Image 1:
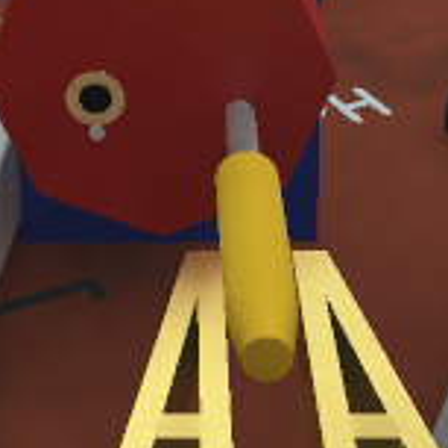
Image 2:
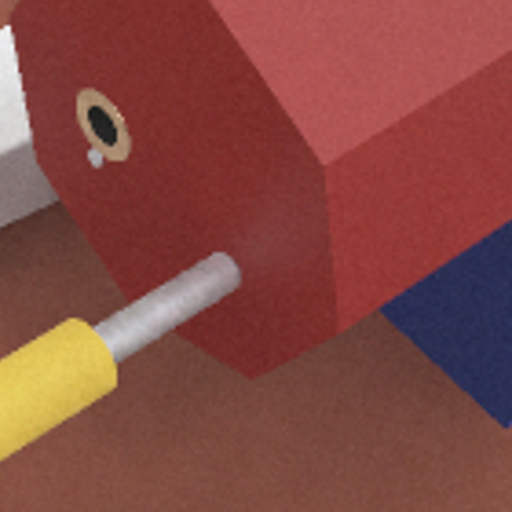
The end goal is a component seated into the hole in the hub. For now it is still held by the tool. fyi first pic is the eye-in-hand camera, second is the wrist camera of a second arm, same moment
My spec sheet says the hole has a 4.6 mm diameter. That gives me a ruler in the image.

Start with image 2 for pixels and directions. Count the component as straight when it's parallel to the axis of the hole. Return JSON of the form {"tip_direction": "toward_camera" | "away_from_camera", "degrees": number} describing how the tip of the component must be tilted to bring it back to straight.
{"tip_direction": "toward_camera", "degrees": 2}
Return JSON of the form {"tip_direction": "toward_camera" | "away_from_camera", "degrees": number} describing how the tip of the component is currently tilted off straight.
{"tip_direction": "away_from_camera", "degrees": 2}
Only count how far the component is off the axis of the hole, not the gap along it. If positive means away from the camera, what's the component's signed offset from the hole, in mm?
-7.0 mm
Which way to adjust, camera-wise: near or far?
Far.
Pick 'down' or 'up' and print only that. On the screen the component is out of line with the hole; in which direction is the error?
down
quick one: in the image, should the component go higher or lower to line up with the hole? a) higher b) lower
a
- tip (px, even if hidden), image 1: (239, 111)
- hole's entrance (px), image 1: (95, 98)
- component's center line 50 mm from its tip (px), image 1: (265, 348)
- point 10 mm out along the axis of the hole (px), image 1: (90, 136)
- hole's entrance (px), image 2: (102, 125)
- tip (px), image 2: (230, 268)
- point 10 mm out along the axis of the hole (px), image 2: (26, 169)
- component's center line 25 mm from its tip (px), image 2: (31, 390)
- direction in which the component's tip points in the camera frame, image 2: [0.81, -0.43, 0.40]
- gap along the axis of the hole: 0.2 mm
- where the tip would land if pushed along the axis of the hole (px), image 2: (231, 267)
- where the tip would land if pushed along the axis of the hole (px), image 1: (239, 111)
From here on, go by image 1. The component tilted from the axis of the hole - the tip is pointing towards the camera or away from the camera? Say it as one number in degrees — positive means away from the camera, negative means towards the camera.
2
